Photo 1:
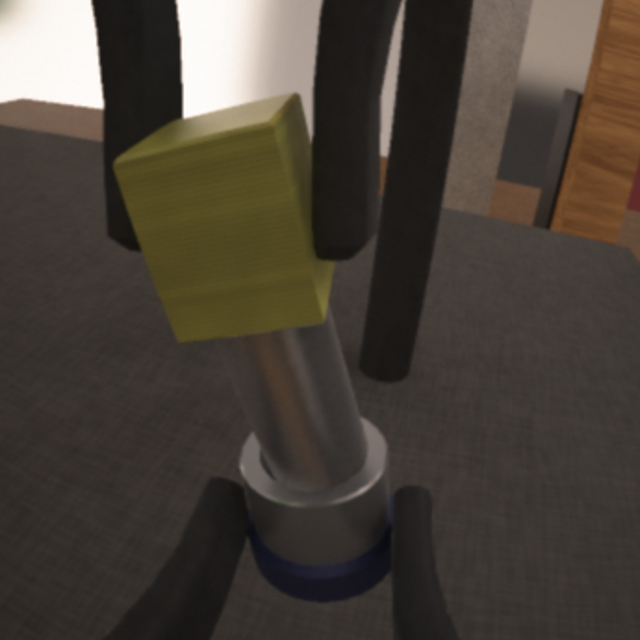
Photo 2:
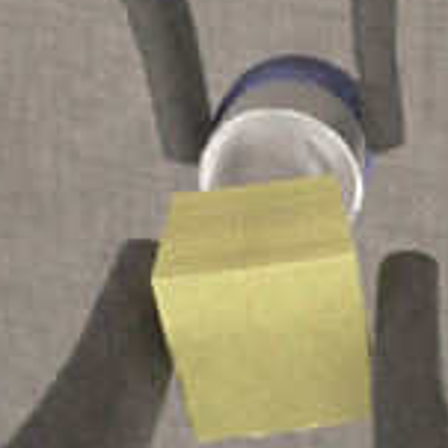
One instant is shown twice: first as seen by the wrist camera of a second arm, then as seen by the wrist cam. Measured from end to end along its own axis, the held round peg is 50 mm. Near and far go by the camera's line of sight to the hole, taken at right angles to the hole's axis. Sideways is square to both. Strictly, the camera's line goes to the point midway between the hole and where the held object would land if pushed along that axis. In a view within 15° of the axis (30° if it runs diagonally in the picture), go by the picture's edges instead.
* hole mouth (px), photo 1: (313, 451)
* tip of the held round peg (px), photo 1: (318, 453)
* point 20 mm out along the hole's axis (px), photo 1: (301, 339)
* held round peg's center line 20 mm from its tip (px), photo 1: (279, 345)
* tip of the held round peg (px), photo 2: (265, 176)
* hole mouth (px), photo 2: (278, 186)
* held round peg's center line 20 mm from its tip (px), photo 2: (267, 231)
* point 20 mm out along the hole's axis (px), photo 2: (254, 252)
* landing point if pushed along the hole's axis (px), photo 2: (267, 172)
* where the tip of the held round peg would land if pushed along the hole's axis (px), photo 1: (319, 460)
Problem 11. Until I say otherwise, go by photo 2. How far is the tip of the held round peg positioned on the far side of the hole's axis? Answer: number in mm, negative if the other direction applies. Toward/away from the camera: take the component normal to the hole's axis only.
-1.4
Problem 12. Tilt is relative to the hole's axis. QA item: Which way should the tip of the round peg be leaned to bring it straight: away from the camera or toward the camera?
The tip should be leaned 8° toward the camera.
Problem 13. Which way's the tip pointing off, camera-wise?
Away from the camera.
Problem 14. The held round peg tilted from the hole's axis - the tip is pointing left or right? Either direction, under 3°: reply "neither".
left
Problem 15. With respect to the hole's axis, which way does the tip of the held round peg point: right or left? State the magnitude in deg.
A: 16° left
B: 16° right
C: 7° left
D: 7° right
C
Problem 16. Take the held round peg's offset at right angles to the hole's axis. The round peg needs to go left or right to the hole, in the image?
Right
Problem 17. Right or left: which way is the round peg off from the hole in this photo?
It's off to the left.
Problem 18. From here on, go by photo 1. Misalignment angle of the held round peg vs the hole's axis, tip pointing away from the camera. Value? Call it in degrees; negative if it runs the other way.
1
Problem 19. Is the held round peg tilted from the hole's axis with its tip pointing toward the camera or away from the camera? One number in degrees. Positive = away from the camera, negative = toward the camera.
1
